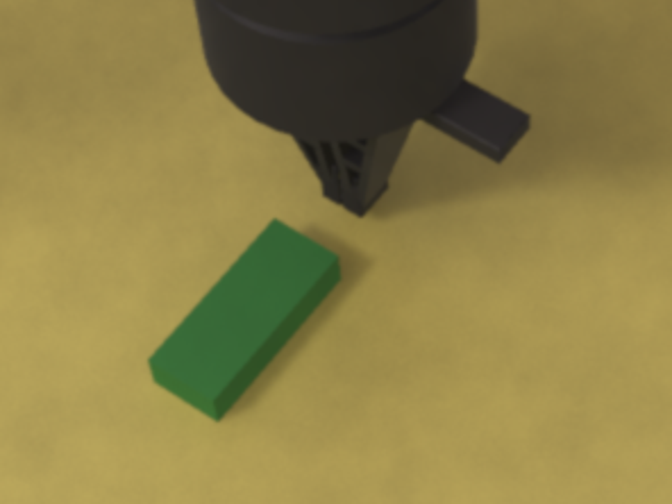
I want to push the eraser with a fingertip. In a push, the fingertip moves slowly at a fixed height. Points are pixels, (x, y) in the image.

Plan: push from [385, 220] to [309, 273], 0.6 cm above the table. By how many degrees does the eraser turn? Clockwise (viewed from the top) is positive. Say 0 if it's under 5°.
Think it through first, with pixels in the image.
In the image, it goes mostly left.
The center of mass is at [246, 318].
The push's line passes through the center of mass.
Pushing left, through the center of mass, slides it with almost no turn.
Answer: 0
